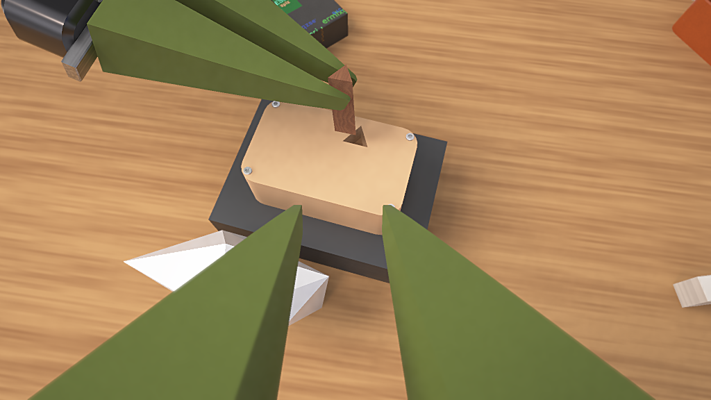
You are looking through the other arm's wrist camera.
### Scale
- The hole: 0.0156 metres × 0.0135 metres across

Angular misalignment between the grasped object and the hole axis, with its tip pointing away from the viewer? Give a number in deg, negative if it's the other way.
-7

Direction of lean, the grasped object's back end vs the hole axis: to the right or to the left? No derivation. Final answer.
left

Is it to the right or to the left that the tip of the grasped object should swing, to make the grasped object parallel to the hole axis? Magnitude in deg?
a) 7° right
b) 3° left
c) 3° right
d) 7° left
b

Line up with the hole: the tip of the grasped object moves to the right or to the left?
right
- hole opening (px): (357, 137)
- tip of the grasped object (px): (347, 128)
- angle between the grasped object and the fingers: 65°
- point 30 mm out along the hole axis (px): (357, 108)
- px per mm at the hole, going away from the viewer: 1.4
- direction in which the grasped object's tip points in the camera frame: [0.04, 0.49, 0.87]
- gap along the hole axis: 9.9 mm
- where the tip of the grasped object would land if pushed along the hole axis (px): (347, 137)
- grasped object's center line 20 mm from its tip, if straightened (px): (346, 108)
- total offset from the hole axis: 5.9 mm
